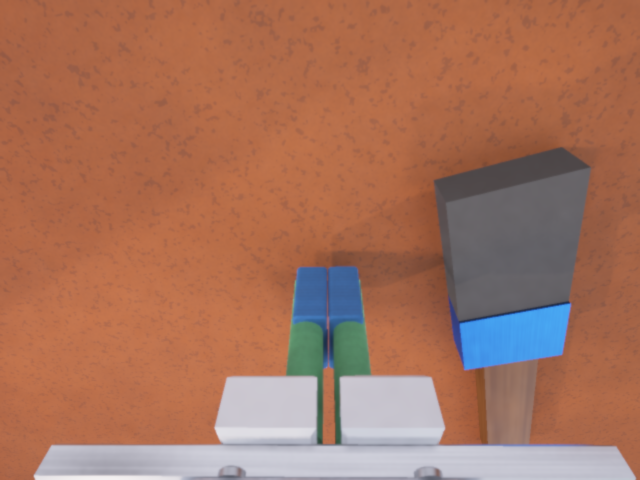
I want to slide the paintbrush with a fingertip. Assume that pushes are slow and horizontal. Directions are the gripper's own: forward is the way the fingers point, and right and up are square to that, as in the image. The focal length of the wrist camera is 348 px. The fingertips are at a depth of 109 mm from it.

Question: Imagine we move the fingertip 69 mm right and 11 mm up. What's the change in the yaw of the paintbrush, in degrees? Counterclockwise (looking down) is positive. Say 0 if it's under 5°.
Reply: -25

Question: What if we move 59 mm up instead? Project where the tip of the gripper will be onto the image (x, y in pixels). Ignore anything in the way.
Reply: [325, 94]
